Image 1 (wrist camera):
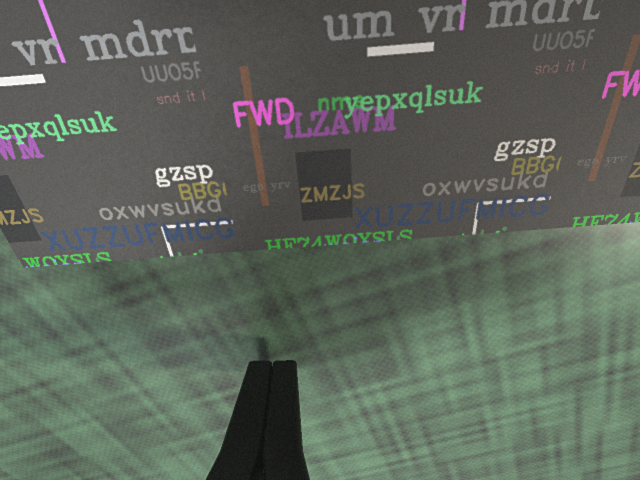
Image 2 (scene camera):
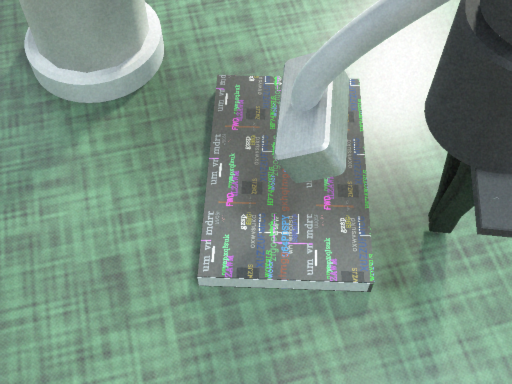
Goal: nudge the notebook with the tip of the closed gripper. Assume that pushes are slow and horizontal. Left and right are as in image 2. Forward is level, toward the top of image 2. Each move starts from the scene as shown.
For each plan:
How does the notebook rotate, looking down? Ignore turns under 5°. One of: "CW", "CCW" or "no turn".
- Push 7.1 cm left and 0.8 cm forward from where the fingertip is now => CW
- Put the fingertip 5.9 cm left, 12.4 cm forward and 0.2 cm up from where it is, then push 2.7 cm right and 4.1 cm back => CW
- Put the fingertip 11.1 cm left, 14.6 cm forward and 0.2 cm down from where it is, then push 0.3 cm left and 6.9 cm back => CCW
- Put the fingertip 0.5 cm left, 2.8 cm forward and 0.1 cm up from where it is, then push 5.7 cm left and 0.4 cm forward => no turn
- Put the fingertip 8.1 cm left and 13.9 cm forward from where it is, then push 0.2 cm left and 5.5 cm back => no turn
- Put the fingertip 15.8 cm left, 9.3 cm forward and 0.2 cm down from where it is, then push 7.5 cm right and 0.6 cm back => CW
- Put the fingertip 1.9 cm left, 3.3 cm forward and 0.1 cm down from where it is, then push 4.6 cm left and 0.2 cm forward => no turn
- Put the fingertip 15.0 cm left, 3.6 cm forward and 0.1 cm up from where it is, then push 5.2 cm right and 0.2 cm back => no turn
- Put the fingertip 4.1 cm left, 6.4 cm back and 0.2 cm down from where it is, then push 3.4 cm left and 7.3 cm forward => no turn
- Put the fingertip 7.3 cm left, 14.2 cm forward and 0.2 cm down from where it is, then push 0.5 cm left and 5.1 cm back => no turn
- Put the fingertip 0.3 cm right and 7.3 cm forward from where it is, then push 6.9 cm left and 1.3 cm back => CCW
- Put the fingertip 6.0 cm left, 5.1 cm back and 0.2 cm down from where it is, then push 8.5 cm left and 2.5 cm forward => CW
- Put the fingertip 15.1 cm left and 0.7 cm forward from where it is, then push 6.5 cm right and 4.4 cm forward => CW
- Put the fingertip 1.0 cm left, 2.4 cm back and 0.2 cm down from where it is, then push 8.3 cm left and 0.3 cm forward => CW
